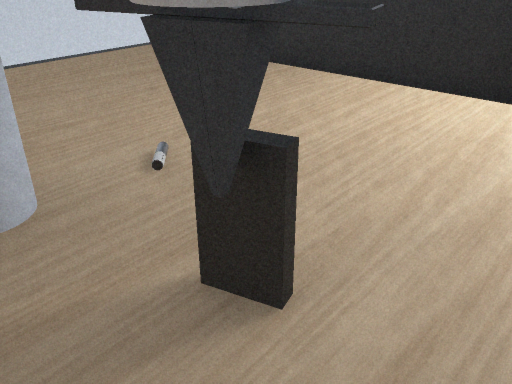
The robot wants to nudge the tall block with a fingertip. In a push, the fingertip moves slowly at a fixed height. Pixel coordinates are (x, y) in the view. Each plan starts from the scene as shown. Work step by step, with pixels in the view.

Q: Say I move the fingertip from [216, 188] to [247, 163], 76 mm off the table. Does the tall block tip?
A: Center of mass: [244, 217]
The push is 76 mm up, and the edge of the base is 7 mm past the center of mass.
Tipping takes table friction over about 0.1, and most tables have more.
Answer: Yes.

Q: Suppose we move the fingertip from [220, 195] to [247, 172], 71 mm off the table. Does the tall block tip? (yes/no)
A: Center of mass: [244, 217]
The push is 71 mm up, and the edge of the base is 7 mm past the center of mass.
Tipping takes table friction over about 0.1, and most tables have more.
Answer: yes
